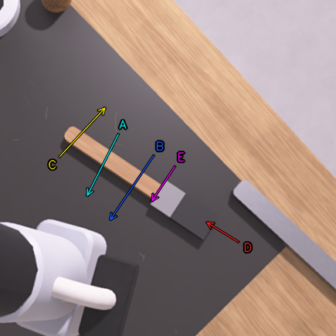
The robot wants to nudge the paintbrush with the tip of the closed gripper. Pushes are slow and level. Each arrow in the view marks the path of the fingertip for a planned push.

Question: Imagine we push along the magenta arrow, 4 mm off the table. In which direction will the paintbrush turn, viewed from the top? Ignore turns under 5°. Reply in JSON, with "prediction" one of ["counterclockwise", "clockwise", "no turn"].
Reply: {"prediction": "clockwise"}
